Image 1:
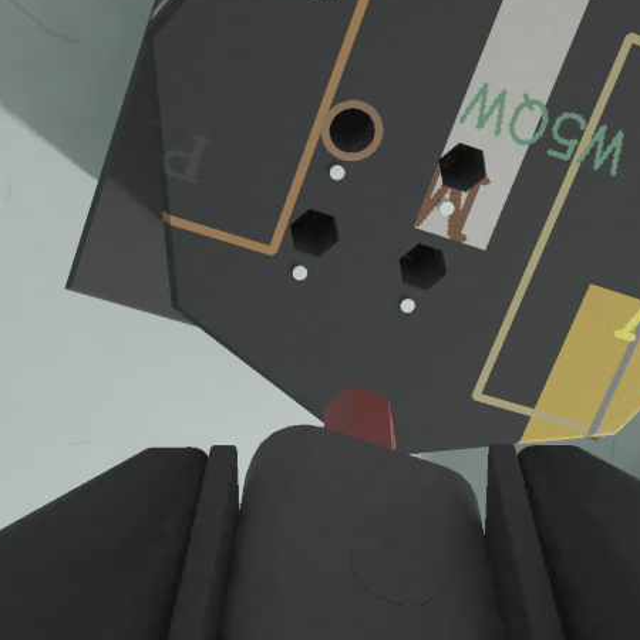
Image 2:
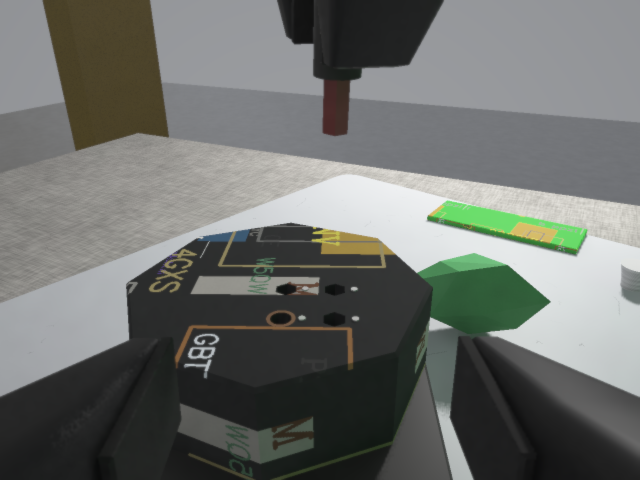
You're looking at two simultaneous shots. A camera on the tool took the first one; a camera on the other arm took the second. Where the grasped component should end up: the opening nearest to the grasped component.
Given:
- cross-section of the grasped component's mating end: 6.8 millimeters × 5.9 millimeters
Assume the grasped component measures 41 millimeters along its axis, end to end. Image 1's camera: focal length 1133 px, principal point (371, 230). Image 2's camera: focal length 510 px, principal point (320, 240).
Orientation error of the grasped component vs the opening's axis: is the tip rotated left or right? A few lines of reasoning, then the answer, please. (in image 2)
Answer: Tip at (335, 131)
10 mm back along its center line: (336, 89)
If it were straight, that would be at (335, 88)
The difference has a component of 1.5 px right
At about 4.39 px/mm, that's 1.5 / 4.39 = 0.3 mm
Its tail end leans asin(0.3 / 10) = 2° that way, so its tip points left
Answer: left

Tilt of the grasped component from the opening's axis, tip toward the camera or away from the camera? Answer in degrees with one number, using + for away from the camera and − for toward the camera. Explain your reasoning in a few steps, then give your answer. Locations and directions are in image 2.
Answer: Tip at (335, 131)
10 mm back along its center line: (336, 89)
If it were straight, that would be at (335, 88)
The difference has a component of 0.7 px toward the camera
At about 0.72 px/mm, that's 0.7 / 0.72 = 1.0 mm
Its tail end leans asin(1.0 / 10) = 6° that way, so its tip points away from the camera
Answer: +6
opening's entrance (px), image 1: (314, 233)
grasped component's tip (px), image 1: (359, 416)
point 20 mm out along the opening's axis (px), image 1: (327, 286)
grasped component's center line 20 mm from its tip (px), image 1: (362, 542)
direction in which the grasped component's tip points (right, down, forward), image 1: [-0.02, -0.32, 0.95]
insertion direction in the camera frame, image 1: [-0.13, -0.32, 0.94]
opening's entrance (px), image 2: (334, 319)
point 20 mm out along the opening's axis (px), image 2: (334, 256)
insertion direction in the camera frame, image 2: [0.01, 0.90, 0.43]
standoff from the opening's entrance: 53.3 mm
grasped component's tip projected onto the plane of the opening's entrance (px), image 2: (334, 319)
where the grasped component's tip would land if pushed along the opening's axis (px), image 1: (314, 233)

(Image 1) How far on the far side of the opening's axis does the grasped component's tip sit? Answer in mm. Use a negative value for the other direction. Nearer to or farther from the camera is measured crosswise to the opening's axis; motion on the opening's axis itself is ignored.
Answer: 0.0
